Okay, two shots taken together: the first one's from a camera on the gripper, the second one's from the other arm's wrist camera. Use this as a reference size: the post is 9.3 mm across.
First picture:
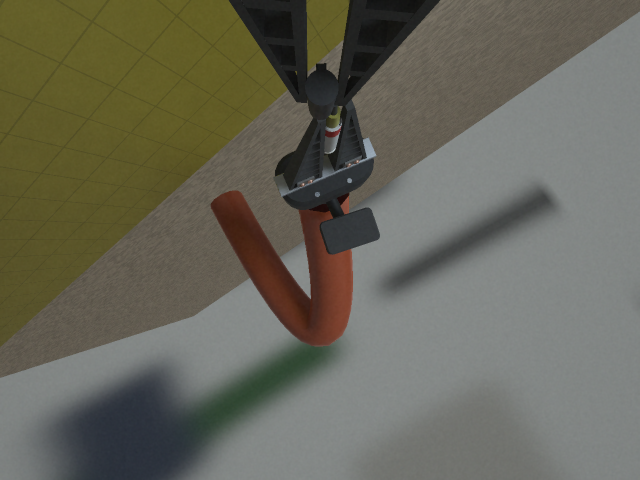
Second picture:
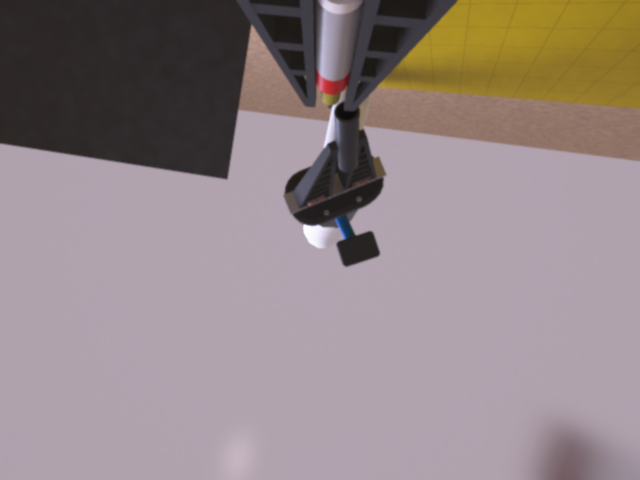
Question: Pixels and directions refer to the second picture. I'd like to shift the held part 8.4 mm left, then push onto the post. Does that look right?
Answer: No. Tilt the held part's back end 8 degrees left and 14 degrees farther from the camera, pivoting on its leading end. Then make that move, and push it straight on.
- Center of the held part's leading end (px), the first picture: (320, 107)
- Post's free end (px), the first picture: (334, 104)
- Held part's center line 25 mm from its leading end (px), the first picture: (321, 99)
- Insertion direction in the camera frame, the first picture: [-0.03, 0.01, 1.00]
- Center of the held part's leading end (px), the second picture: (346, 111)
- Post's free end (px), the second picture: (329, 105)
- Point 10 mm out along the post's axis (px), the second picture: (329, 114)
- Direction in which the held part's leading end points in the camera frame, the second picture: [-0.10, -0.28, -0.96]
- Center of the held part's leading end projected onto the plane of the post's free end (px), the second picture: (347, 107)
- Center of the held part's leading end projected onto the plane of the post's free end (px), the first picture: (320, 110)
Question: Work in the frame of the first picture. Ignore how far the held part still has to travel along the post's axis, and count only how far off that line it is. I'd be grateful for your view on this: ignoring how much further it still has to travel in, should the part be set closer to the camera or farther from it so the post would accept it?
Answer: farther
